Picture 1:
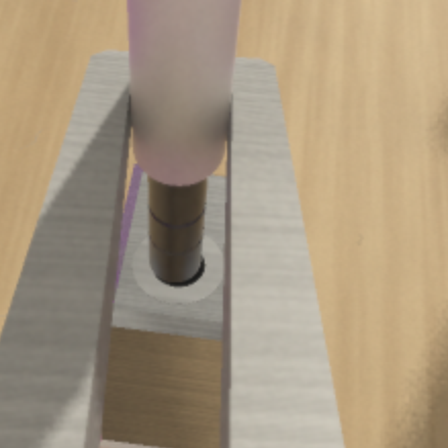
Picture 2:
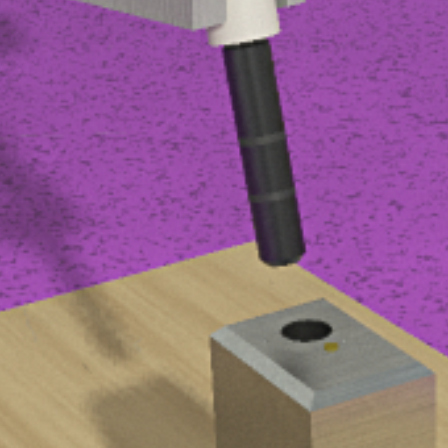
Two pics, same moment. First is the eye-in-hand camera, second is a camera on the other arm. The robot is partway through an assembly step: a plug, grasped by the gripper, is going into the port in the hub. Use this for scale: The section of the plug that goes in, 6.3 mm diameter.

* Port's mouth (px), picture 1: (178, 265)
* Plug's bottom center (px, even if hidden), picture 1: (175, 260)
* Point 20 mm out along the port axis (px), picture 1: (184, 164)
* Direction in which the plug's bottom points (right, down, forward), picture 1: [-0.05, 0.55, 0.83]
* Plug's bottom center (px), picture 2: (283, 262)
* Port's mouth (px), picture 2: (306, 330)
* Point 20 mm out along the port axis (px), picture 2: (301, 189)
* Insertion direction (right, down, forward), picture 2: [0.07, 0.89, 0.44]
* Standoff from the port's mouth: 8.0 mm
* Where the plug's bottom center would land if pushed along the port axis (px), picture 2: (286, 317)
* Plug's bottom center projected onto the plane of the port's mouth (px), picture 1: (173, 298)
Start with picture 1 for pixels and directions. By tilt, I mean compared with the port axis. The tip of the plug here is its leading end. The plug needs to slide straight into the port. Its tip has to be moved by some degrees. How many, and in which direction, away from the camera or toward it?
13 degrees, toward the camera.
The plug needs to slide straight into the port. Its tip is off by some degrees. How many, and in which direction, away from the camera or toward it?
13 degrees, away from the camera.
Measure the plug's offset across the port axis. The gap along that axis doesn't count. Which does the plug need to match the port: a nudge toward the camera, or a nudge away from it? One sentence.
It needs a nudge away from the camera.
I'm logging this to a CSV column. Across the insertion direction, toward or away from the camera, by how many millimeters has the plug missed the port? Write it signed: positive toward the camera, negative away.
5.2
